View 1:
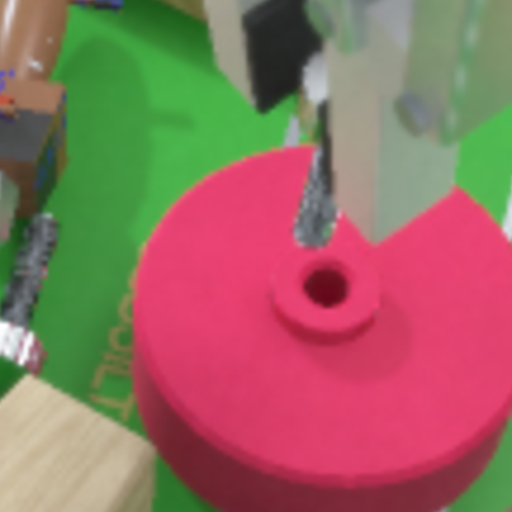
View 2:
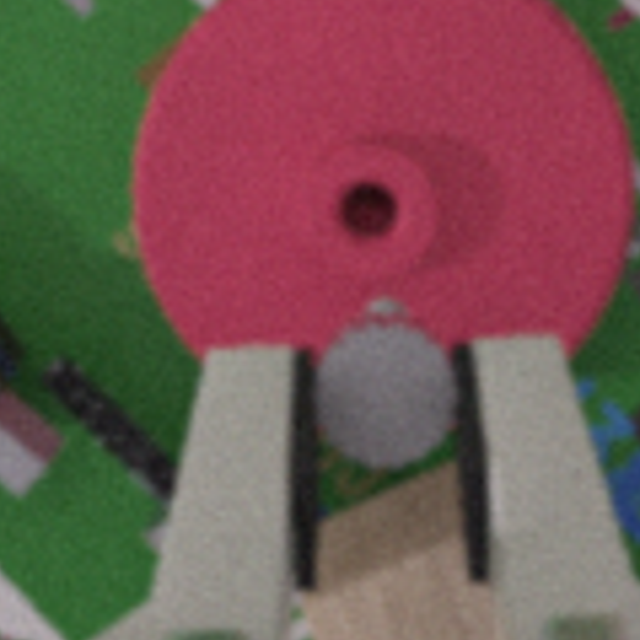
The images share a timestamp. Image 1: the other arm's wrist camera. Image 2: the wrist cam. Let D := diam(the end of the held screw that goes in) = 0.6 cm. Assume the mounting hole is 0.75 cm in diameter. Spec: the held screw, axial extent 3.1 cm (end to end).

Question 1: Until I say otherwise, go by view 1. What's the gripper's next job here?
Tilt the held screw's tail end 3.8° to the left and 4.0° nearer to the camera, pivoting on its tip. Move the held screw 3.9 mm to the right and 6.6 mm further from the camera. Then slide it straight in.
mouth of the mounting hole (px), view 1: [327, 283]
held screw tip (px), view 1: [311, 234]
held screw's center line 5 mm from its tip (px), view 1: [318, 213]
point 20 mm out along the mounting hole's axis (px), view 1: [343, 208]
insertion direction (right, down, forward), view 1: [-0.04, 0.43, 0.90]
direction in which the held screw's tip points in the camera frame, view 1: [-0.12, 0.48, 0.87]
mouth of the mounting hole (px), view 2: [370, 213]
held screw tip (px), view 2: [386, 323]
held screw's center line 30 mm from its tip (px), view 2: [385, 392]
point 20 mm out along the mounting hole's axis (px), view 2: [368, 259]
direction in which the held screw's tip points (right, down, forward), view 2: [0.01, 0.02, 1.00]
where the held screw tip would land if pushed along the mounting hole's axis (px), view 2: [386, 270]
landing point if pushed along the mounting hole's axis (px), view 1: [296, 313]
